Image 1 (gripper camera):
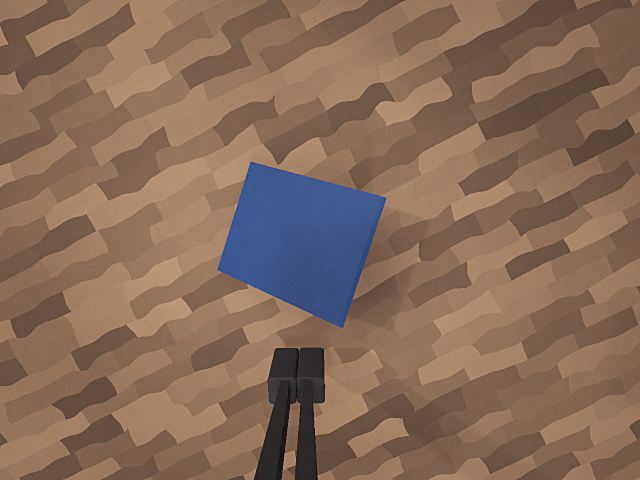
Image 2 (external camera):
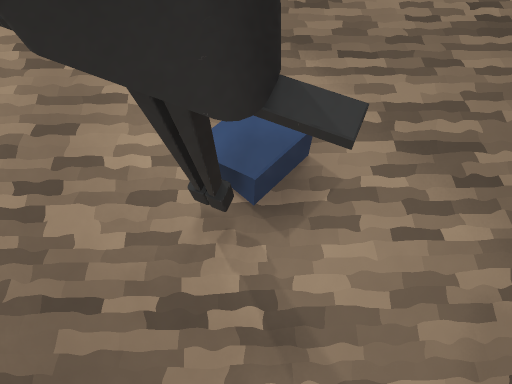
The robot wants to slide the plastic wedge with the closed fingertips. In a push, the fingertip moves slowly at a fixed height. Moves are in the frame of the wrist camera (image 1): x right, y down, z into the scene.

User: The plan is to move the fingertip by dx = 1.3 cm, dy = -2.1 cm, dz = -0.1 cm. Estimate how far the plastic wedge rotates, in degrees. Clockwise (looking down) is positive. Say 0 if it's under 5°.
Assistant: -11
